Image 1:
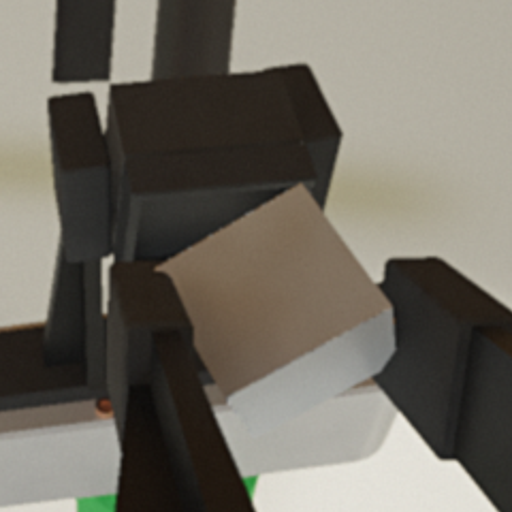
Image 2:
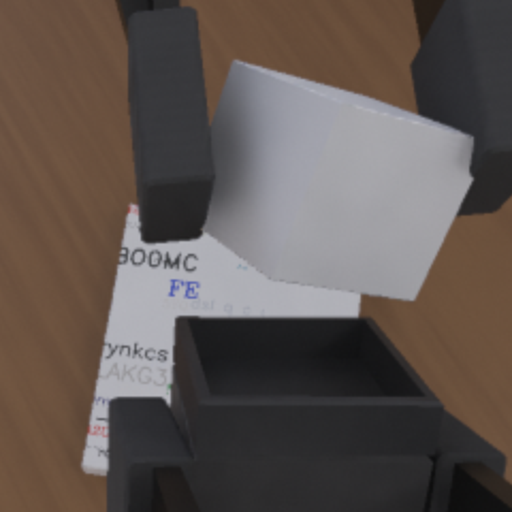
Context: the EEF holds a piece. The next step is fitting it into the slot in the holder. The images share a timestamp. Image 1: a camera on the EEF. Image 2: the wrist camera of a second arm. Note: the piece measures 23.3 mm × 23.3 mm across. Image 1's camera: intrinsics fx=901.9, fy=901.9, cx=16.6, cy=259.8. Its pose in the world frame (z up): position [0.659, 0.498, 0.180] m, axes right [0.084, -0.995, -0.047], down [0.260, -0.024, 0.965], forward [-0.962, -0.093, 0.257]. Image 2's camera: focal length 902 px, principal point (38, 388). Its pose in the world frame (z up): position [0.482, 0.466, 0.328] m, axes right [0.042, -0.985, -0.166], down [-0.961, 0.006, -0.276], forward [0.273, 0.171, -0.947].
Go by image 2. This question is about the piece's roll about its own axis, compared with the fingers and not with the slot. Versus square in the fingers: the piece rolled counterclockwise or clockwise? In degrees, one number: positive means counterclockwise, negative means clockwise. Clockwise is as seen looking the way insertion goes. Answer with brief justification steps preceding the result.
Across its leading end, its midline runs from (221, 244) to (357, 267)
Square in the fingers, that would run from (209, 233) to (373, 279)
So it's rolled about 23° counterclockwise
Final answer: +23
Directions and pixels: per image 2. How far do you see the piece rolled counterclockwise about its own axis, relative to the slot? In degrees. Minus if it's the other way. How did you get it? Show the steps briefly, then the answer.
Across its leading end, its midline runs from (221, 244) to (357, 267)
Matched to the slot, that would run from (209, 233) to (373, 279)
So it's rolled about 23° counterclockwise
Final answer: +23
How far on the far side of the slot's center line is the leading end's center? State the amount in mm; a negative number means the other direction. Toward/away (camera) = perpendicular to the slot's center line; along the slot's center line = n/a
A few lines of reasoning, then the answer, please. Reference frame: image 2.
Image 2: leading end at (292, 256), slot at (294, 354)
Image 1: leading end at (239, 259), slot at (210, 240)
Let g be the gap along the axis, d the offset away from image 2's camera, and s the offset to the right in image 2
s ≈ -1.7 mm
In image 2 it looks 13.0 mm out along the axis: 0.92 g + 0.38 d = 13.0
In image 1 it looks 3.9 mm out along the axis: 0.85 g - 0.46 d + 0.27 s = 3.9
Solving: g = 10.2 mm, d = 9.4 mm
Final answer: +9.4
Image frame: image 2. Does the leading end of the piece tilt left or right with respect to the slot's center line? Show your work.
Leading end at (292, 256)
20 mm back along its center line: (353, 107)
If it were straight, that would be at (309, 101)
The difference has a component of 44.8 px right
At about 8.35 px/mm, that's 44.8 / 8.35 = 5.4 mm
Its back end leans asin(5.4 / 20) = 16° that way, so its leading end points left
Final answer: left
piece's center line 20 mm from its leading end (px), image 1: (312, 372)
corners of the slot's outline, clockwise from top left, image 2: (187, 319), (364, 319), (426, 396), (210, 395)
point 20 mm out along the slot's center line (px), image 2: (312, 201)
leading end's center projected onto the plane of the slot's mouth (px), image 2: (284, 327)
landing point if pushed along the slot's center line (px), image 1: (224, 204)
